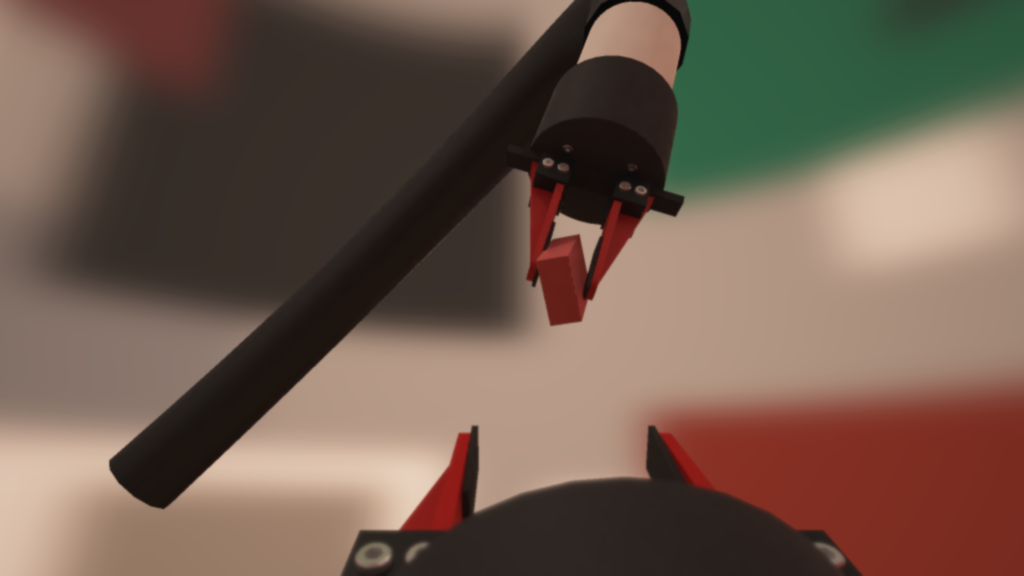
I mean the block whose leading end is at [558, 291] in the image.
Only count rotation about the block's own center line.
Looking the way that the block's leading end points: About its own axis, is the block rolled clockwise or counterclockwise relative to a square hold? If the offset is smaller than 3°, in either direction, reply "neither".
clockwise
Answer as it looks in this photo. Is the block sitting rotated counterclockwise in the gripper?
yes
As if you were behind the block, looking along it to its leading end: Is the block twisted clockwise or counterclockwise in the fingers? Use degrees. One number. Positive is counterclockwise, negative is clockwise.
-29
